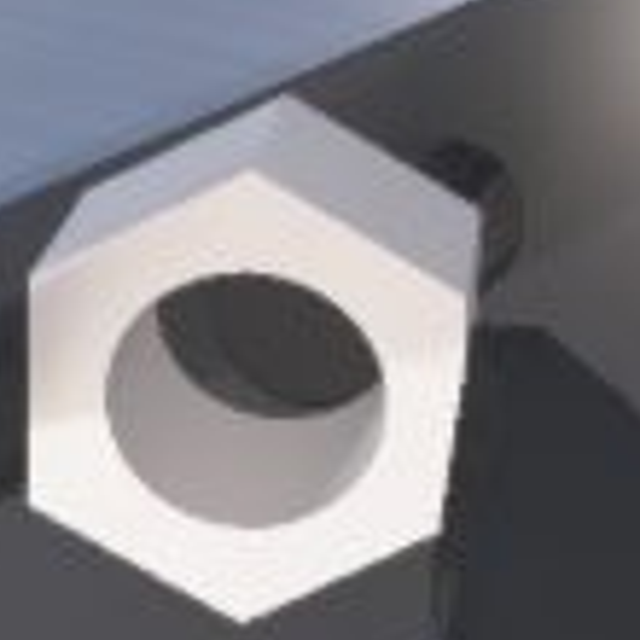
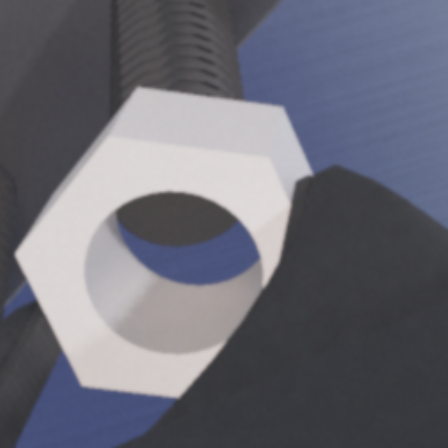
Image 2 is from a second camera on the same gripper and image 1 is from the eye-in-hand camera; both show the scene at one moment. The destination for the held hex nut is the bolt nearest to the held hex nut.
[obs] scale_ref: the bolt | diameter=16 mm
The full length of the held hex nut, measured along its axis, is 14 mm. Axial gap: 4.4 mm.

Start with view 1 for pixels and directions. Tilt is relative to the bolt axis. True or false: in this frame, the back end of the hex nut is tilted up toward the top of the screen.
False

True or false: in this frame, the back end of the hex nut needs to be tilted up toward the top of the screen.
True

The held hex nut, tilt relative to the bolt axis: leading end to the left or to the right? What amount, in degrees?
left, 4°

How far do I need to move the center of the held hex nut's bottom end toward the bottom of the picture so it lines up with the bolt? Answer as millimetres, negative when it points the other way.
0.0
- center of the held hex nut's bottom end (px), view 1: (282, 303)
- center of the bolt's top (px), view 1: (319, 294)
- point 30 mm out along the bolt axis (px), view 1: (199, 368)
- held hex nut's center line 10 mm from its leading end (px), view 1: (257, 374)
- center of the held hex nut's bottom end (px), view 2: (196, 211)
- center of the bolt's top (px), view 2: (182, 192)
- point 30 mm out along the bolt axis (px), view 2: (196, 404)
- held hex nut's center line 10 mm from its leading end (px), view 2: (180, 256)
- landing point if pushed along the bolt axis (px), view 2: (194, 186)
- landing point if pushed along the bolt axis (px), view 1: (297, 295)
